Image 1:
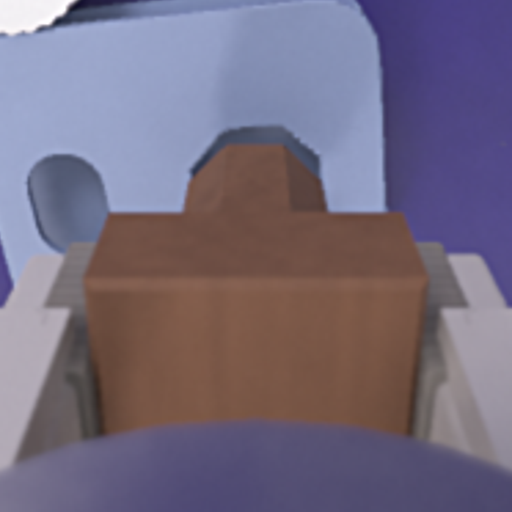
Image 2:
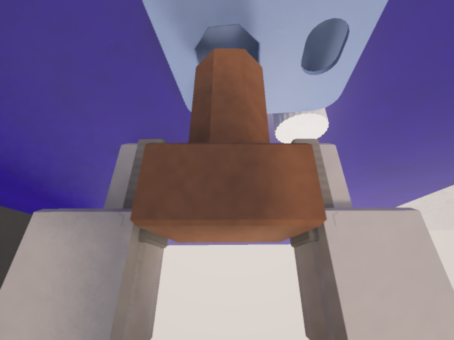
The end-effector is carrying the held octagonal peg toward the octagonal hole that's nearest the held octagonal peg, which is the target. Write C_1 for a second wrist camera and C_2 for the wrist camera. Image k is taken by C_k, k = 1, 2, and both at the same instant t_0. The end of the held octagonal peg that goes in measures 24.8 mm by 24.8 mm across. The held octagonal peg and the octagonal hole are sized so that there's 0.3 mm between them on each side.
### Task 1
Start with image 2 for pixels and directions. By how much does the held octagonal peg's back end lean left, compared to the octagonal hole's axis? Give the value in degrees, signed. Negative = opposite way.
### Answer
0
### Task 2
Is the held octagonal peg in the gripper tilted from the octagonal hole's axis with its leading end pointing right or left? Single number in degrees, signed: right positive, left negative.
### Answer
0
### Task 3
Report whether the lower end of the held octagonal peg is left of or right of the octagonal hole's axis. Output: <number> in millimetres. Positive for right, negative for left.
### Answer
0.6
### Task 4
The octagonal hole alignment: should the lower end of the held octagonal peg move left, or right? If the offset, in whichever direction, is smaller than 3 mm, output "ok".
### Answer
ok
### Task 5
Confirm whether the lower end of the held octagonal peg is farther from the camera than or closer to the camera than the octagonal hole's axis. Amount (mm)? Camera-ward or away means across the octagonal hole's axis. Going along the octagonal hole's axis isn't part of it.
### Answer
farther, 0.8 mm
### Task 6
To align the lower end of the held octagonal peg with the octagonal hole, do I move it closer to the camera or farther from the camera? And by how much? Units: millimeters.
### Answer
closer, 0.8 mm
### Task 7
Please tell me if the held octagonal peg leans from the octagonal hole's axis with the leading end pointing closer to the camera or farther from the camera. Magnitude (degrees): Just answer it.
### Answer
closer, 1°
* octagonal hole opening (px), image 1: (258, 188)
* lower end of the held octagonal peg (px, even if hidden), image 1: (255, 205)
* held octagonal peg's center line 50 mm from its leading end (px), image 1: (255, 367)
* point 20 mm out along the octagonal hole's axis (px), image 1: (258, 236)
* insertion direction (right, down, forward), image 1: [0.00, -0.44, 0.90]
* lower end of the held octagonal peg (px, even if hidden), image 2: (229, 77)
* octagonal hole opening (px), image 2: (227, 59)
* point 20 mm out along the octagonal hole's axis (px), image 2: (227, 95)
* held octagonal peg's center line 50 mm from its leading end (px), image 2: (229, 200)
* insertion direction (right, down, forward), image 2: [-0.01, -0.90, 0.44]
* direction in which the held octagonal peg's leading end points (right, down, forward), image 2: [0.00, -0.91, 0.42]
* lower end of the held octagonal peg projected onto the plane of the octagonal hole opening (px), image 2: (229, 61)
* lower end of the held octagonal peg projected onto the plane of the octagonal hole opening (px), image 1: (255, 184)
